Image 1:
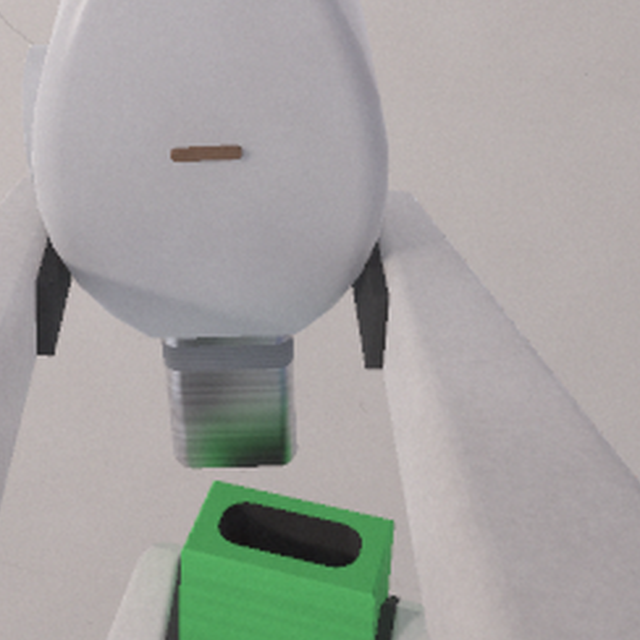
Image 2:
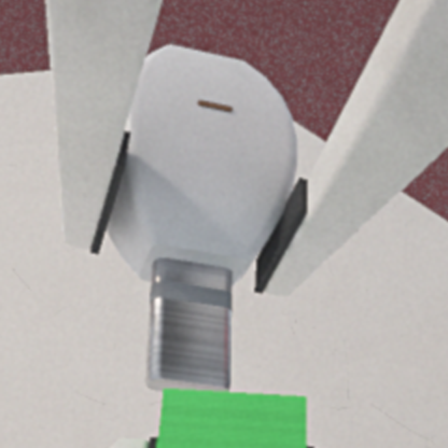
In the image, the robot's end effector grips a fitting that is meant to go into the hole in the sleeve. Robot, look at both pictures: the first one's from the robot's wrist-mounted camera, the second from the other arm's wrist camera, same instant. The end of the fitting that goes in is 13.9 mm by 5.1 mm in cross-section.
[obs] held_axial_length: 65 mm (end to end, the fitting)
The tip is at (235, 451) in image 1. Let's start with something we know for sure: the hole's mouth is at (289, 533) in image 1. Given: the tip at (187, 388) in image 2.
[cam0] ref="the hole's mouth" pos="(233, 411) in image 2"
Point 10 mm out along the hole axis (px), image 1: (293, 460)
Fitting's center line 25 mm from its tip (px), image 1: (222, 275)
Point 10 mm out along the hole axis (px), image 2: (236, 356)
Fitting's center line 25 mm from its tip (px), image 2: (192, 255)
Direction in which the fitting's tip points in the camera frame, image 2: [-0.02, 0.90, -0.43]
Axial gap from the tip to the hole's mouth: 6 mm
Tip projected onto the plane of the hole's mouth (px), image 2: (185, 421)
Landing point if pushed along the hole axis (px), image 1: (234, 493)
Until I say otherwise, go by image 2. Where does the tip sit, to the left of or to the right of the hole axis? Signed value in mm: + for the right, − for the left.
-7
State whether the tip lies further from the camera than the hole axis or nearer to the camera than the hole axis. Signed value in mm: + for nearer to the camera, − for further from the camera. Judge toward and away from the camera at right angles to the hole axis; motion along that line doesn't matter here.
-4
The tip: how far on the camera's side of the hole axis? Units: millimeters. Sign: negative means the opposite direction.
-4
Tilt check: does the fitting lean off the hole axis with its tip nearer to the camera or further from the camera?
Further
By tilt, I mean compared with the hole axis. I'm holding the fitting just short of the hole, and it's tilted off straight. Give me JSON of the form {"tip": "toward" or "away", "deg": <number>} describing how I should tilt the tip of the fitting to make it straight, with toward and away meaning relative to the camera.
{"tip": "toward", "deg": 7.4}
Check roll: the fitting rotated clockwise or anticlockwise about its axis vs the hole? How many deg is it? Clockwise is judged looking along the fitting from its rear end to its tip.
15.9° anticlockwise
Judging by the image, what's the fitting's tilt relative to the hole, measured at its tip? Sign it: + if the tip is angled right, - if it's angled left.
2.5°
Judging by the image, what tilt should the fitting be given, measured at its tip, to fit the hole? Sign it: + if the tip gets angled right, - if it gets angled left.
-2.5°
